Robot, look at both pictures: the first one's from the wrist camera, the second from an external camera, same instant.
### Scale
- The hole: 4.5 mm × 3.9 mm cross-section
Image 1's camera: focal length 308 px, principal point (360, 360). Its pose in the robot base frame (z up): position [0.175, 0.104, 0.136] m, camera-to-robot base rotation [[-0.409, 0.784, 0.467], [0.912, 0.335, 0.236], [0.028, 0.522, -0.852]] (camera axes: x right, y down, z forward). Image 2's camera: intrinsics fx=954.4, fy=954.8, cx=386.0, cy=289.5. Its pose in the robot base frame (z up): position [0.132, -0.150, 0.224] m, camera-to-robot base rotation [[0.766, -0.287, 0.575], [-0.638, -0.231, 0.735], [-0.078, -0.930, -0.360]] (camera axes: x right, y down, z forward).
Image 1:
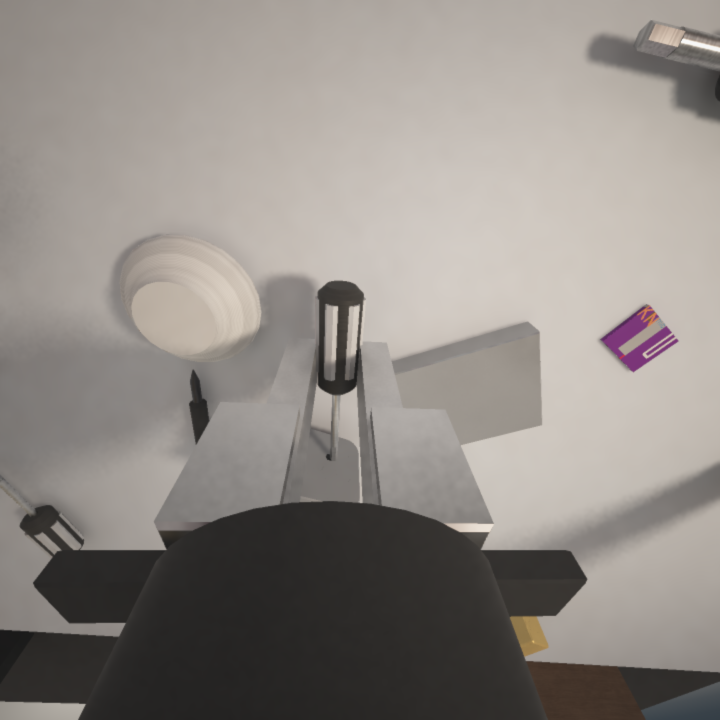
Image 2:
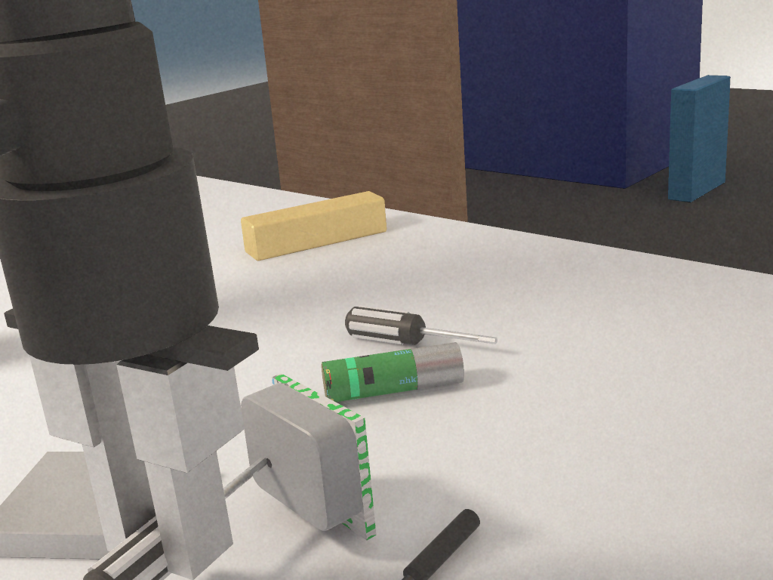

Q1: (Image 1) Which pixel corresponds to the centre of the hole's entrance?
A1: (329, 457)
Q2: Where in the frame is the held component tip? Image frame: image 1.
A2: (333, 458)
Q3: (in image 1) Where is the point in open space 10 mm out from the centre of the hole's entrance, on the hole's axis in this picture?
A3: (336, 444)
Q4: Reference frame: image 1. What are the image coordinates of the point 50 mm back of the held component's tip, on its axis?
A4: (337, 378)
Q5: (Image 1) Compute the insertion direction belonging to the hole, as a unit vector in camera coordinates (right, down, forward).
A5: [-0.41, 0.78, 0.47]
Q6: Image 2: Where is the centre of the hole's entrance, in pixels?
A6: (269, 463)
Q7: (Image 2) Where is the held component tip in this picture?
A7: (264, 460)
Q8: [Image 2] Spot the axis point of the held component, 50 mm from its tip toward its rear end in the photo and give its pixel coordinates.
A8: (180, 529)
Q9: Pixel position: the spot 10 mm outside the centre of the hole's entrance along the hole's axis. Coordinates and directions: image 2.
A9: (247, 473)
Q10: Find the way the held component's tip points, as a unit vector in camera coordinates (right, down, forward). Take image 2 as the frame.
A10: [0.50, -0.36, 0.79]
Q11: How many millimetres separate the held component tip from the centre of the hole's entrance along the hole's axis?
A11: 1 mm
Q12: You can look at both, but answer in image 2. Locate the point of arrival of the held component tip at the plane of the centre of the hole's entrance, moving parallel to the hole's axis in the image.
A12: (265, 459)
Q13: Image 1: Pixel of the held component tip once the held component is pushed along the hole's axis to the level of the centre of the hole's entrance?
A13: (333, 459)
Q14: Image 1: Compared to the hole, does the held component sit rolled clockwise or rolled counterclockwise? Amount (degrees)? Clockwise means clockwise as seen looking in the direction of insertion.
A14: Unclear from this view: probably between 15° clockwise and 20° counterclockwise. A closer look or another angle would help.
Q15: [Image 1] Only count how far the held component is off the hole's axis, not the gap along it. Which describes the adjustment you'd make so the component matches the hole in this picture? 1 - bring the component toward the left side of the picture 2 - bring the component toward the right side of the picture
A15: 1
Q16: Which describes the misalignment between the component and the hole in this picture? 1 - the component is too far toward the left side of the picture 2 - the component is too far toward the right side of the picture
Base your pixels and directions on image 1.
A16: 2
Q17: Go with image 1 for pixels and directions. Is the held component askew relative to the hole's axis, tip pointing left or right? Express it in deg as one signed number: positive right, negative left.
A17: 19
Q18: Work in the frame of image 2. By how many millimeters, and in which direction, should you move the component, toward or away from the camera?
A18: 1 mm toward the camera
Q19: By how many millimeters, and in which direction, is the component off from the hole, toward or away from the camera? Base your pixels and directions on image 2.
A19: 1 mm away from the camera
